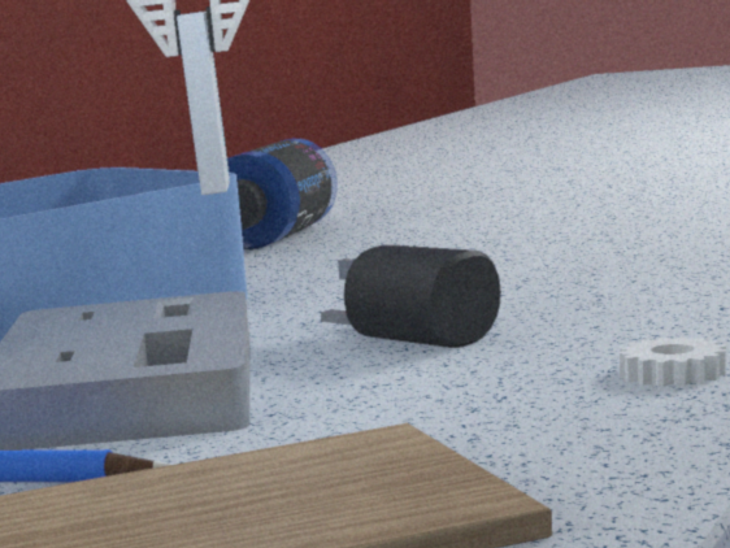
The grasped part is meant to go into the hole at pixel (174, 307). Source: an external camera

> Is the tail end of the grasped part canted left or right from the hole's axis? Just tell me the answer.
Left

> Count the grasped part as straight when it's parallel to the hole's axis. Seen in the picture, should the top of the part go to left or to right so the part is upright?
right

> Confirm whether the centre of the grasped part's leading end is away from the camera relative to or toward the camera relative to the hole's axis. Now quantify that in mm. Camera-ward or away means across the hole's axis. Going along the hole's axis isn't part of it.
Can't tell exactly from this view: probably between 8.0 mm toward and 4.0 mm away. I'd look again from closer, or from another side.

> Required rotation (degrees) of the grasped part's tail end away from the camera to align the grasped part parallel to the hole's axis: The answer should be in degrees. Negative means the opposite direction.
0

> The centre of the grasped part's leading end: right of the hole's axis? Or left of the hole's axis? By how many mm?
Right, 21.0 mm
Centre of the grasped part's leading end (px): (216, 188)
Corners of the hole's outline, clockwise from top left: (163, 301), (189, 298), (186, 314), (158, 316)
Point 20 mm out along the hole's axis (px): (168, 257)
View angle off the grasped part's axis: 83 degrees
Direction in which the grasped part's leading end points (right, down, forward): [0.13, 0.94, 0.30]
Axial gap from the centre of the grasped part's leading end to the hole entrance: 44.2 mm
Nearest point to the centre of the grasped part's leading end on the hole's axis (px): (161, 194)
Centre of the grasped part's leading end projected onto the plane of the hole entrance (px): (227, 301)
